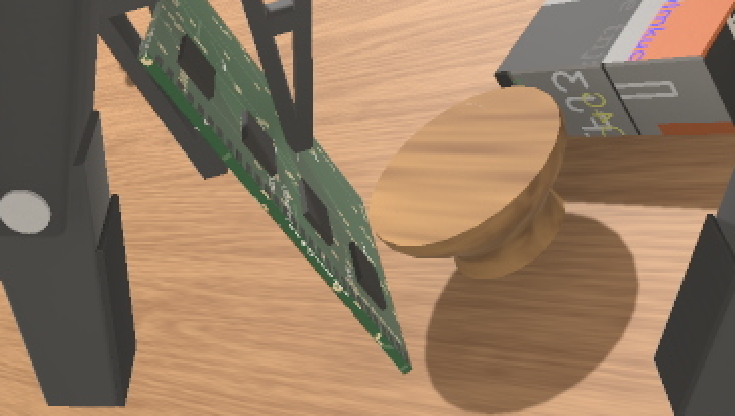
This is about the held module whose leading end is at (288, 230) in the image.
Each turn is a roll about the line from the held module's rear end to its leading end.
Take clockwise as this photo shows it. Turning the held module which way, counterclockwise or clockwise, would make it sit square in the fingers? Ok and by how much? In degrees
clockwise, 21°
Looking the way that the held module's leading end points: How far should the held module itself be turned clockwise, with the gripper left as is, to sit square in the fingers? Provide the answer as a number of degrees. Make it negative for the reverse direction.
-21
